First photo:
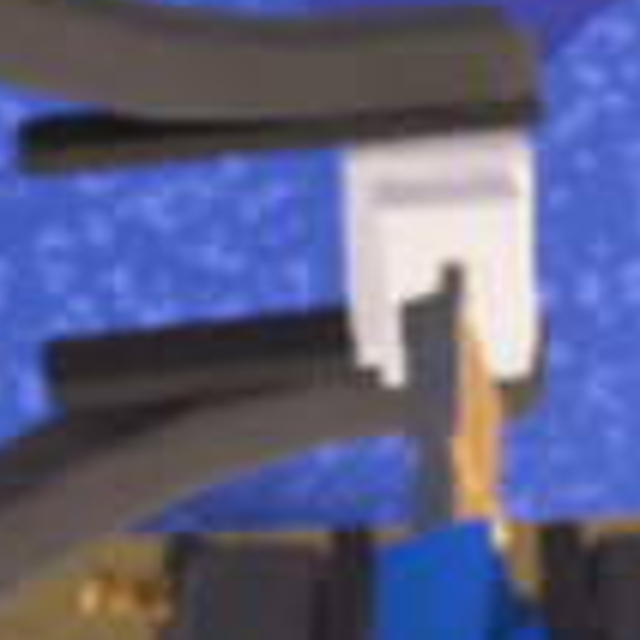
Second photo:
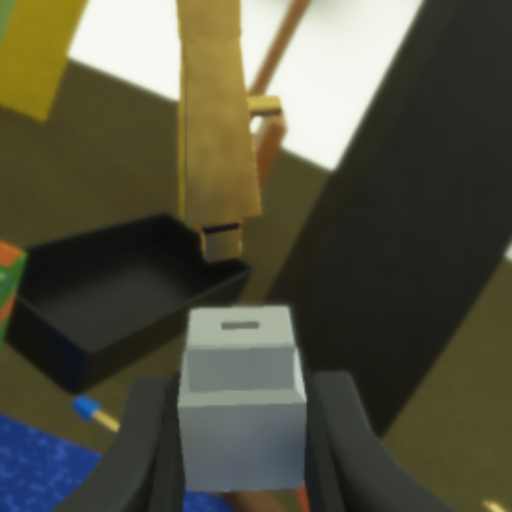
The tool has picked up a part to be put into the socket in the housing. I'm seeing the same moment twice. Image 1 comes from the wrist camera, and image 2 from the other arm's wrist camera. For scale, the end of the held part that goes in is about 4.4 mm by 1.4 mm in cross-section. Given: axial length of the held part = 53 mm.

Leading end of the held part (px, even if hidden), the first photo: [448, 323]
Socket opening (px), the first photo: [453, 293]
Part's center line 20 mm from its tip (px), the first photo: [451, 446]
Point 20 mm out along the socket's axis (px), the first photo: [486, 407]
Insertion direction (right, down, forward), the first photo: [-0.14, -0.34, 0.93]
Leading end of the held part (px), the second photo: [222, 257]
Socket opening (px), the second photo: [239, 324]
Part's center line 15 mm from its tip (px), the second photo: [215, 136]
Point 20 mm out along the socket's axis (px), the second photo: [235, 173]
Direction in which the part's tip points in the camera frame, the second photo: [0.03, 0.85, 0.52]
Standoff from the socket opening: 10.0 mm
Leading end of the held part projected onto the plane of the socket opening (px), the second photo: [225, 330]
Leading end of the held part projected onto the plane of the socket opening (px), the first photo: [434, 271]

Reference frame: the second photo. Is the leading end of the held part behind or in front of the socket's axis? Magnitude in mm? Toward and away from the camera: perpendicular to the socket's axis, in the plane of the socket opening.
1.3 mm in front

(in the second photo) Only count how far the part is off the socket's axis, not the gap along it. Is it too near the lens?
Yes

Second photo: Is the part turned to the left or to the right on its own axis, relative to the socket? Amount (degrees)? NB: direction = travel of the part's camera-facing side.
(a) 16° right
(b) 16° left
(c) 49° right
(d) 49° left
a

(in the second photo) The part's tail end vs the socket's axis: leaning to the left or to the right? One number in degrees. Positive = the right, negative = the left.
-1

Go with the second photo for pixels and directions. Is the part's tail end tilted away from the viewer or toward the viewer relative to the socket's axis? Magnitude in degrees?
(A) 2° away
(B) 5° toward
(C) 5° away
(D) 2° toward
B

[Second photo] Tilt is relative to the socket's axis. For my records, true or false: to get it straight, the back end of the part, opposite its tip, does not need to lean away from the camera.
False
